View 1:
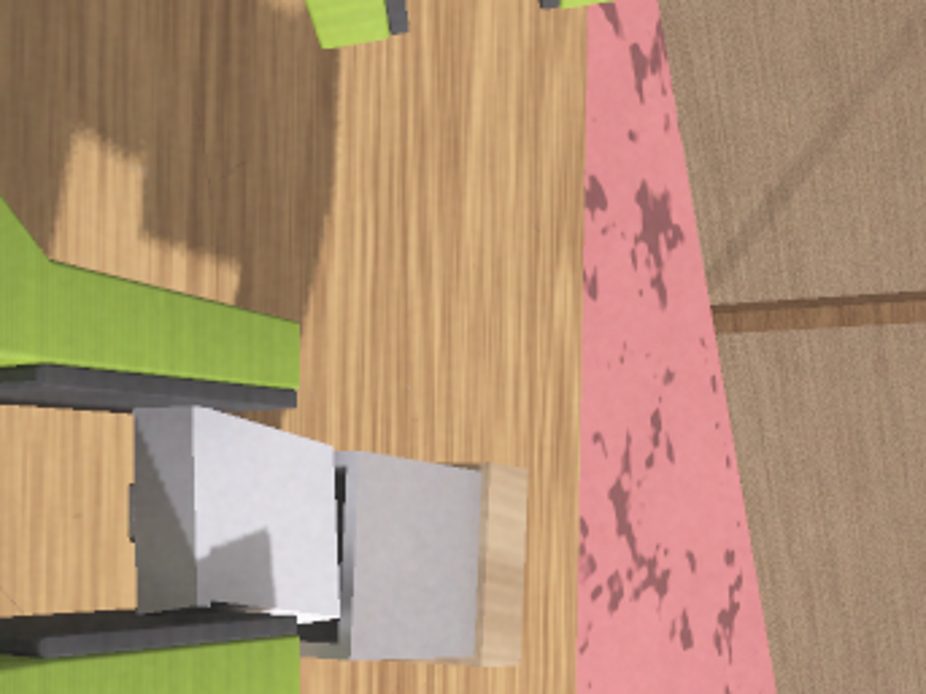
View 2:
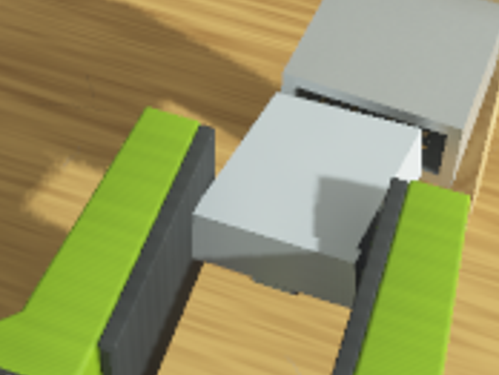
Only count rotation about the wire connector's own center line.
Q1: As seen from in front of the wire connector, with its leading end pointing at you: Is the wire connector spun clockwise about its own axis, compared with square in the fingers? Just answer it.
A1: yes
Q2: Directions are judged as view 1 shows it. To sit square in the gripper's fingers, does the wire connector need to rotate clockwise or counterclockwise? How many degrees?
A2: 9 degrees clockwise
